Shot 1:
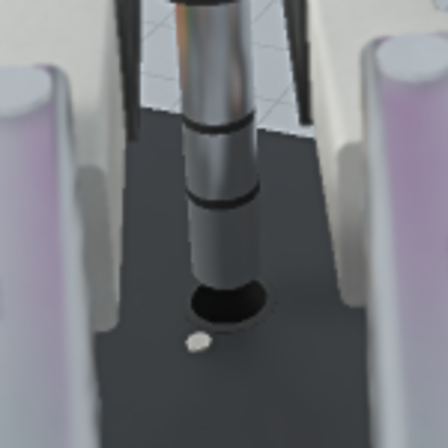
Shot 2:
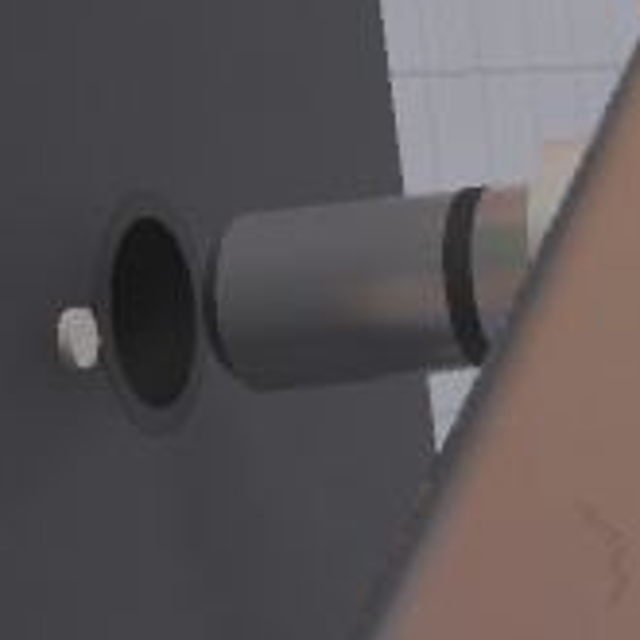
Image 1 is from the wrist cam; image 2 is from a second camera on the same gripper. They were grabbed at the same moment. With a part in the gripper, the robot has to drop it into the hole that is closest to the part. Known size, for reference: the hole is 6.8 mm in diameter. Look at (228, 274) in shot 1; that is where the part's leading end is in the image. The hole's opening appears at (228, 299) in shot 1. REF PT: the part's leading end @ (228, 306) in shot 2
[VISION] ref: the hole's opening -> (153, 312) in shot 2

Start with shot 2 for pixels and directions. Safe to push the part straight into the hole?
Yes. It's lined up and straight, so guide it straight in.
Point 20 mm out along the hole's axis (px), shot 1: (217, 106)
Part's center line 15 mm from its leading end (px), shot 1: (219, 129)
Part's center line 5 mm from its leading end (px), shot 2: (365, 290)
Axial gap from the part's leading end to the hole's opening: 2.7 mm
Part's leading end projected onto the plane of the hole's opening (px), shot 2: (154, 314)
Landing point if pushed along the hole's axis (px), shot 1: (230, 299)
